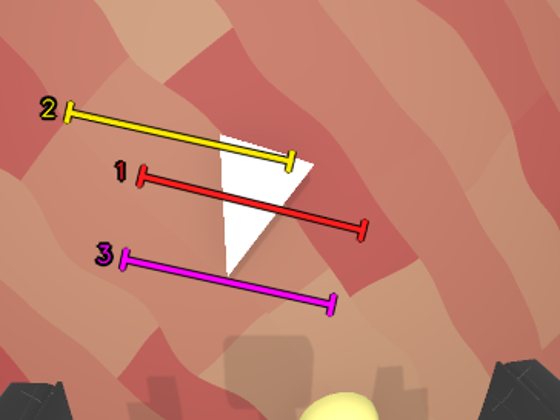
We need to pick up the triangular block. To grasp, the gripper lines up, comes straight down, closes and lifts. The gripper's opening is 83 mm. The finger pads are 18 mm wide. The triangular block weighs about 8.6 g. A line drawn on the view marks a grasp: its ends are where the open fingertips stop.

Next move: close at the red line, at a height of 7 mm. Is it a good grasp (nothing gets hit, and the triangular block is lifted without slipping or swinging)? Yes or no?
Yes
